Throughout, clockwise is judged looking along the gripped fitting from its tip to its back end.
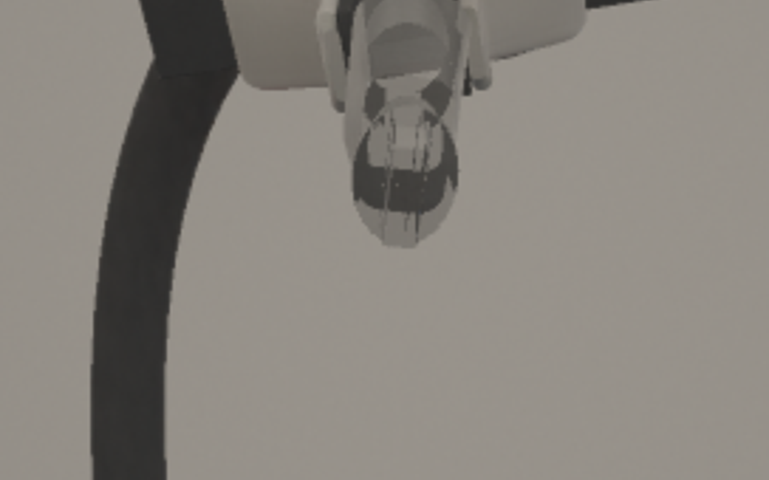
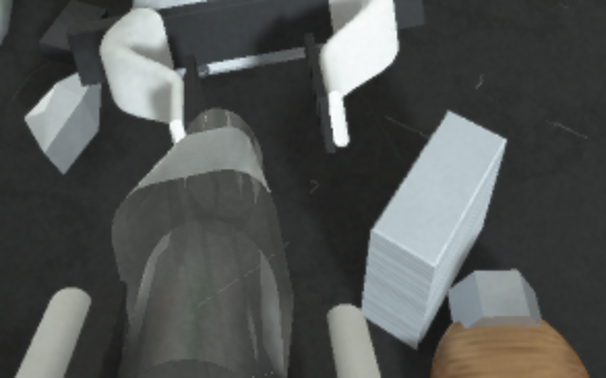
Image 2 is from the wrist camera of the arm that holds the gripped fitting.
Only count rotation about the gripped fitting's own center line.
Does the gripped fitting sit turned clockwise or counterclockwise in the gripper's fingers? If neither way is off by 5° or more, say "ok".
clockwise
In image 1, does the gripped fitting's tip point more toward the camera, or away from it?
toward
